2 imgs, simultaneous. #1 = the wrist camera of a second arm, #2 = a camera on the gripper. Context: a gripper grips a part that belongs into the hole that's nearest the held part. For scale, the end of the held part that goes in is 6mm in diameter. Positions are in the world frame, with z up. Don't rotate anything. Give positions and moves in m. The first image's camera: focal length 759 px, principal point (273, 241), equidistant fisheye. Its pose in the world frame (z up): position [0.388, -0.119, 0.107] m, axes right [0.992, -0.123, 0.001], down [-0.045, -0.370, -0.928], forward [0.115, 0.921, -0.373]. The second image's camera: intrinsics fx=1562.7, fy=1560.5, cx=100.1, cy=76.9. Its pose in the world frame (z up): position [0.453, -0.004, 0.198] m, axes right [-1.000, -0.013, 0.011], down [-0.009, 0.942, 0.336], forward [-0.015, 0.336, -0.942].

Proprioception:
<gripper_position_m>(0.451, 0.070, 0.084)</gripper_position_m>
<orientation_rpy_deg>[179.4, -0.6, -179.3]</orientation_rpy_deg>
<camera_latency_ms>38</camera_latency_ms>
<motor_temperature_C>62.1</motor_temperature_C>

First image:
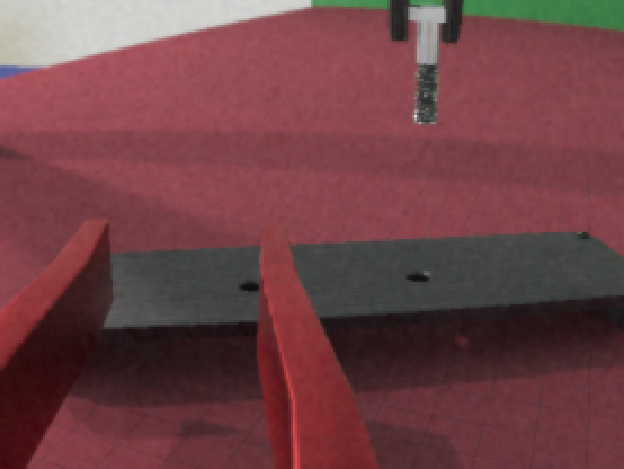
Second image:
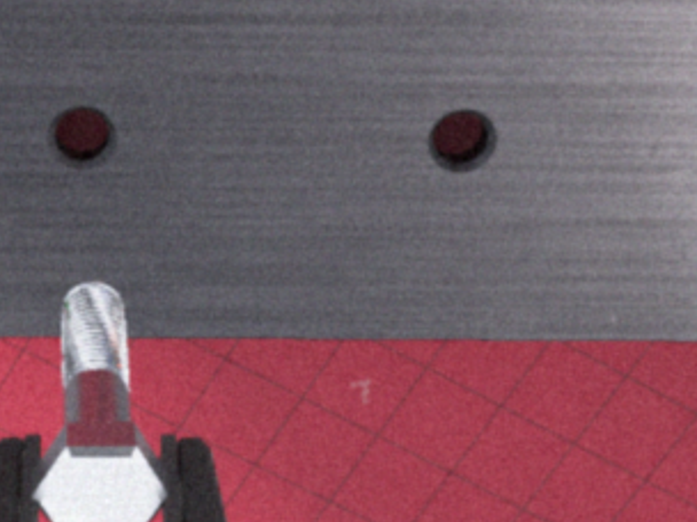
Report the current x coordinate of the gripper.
0.451 m

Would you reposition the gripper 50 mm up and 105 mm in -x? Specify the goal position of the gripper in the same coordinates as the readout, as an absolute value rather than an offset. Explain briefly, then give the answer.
Now at (0.451, 0.070, 0.084)
Move by (-0.105, 0.000, 0.050)
x: 0.451 - 0.105 = 0.346
y: 0.070 + 0.000 = 0.070
z: 0.084 + 0.050 = 0.134
Answer: (0.346, 0.070, 0.134)
